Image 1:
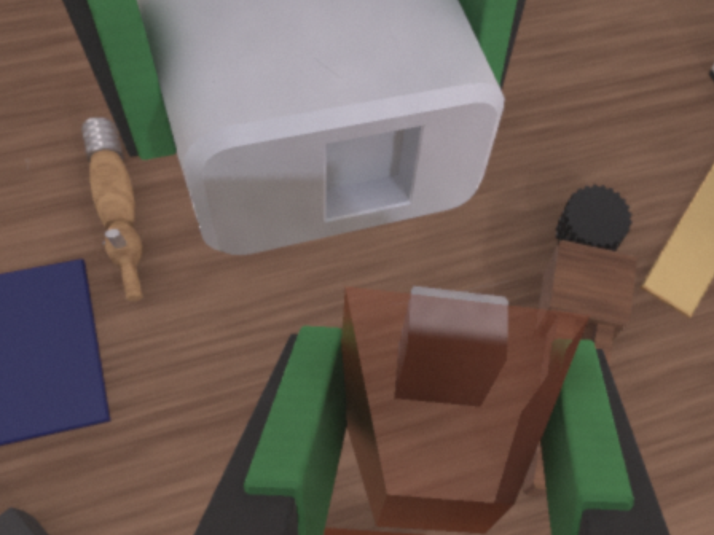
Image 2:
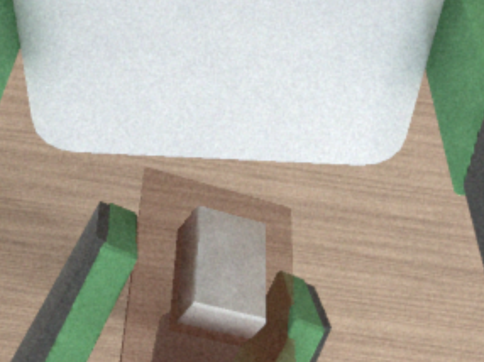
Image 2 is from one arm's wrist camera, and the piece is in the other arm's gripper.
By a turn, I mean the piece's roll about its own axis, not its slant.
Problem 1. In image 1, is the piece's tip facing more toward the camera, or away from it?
Away

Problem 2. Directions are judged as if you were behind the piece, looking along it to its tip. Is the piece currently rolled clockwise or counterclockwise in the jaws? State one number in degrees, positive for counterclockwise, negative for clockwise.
-8

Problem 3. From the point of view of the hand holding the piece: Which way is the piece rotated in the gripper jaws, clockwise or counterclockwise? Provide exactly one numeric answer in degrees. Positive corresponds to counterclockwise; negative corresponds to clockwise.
-8

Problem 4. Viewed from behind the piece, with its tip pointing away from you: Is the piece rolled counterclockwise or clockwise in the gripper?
Clockwise

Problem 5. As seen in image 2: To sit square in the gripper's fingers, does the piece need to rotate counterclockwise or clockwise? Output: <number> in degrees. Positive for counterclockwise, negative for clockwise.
-8
